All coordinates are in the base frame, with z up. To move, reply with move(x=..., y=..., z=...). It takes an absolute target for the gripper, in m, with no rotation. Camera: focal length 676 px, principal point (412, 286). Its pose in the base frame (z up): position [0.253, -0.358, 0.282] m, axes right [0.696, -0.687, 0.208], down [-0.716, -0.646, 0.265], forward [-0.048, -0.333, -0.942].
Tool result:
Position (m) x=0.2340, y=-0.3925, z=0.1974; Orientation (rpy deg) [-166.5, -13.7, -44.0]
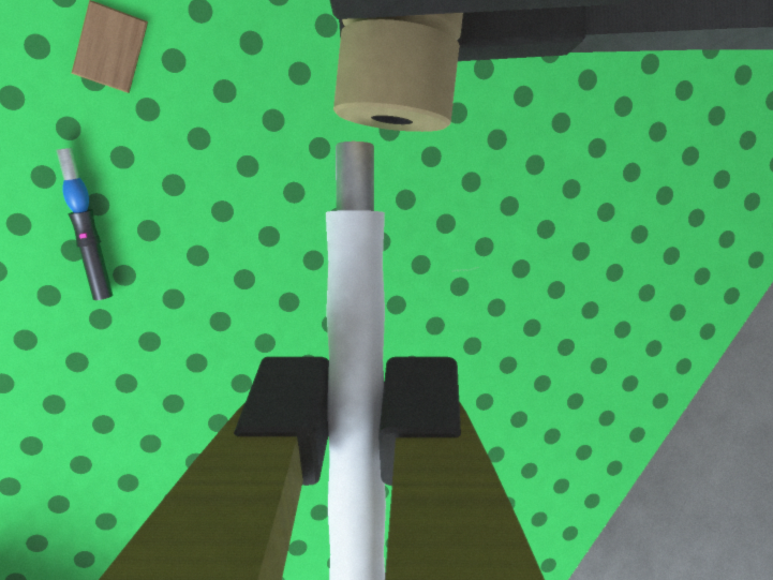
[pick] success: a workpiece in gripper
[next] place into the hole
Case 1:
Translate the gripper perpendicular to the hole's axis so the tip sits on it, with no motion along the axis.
move(x=0.2368, y=-0.3951, z=0.2010)

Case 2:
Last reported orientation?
[-166.5, -13.7, -44.0]
